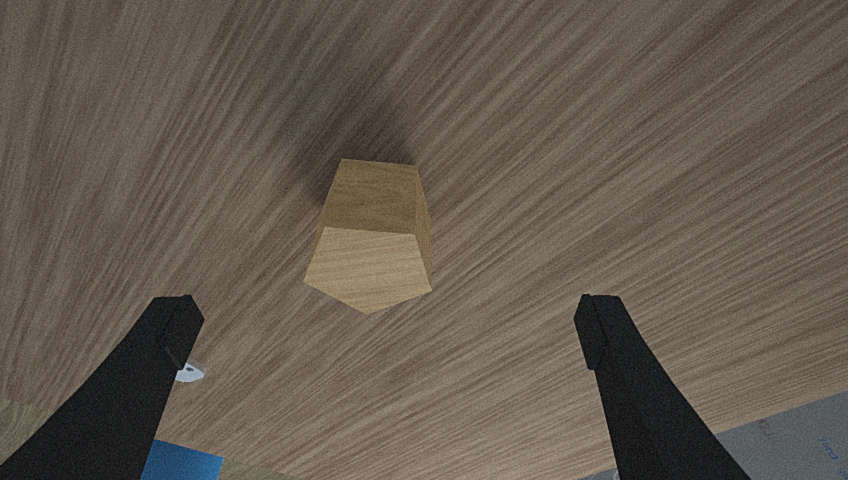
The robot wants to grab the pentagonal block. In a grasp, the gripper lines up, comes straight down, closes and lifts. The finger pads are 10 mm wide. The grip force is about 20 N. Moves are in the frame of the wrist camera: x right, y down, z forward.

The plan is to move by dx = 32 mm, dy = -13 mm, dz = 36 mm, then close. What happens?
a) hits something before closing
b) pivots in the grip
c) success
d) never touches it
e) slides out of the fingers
a

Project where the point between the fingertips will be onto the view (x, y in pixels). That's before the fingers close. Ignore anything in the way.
(494, 248)

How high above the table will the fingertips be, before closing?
24 mm
